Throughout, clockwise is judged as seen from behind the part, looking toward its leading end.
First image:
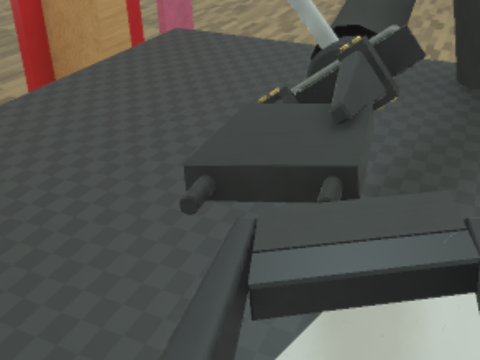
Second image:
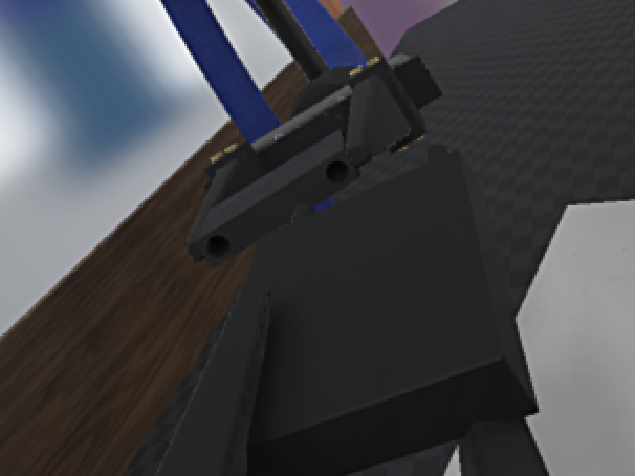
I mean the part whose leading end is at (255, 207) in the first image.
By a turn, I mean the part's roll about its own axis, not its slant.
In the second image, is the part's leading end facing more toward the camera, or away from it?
away
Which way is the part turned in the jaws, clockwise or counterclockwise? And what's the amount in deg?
counterclockwise, 30 degrees
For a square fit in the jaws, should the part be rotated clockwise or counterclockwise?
clockwise
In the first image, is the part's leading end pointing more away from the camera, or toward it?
toward
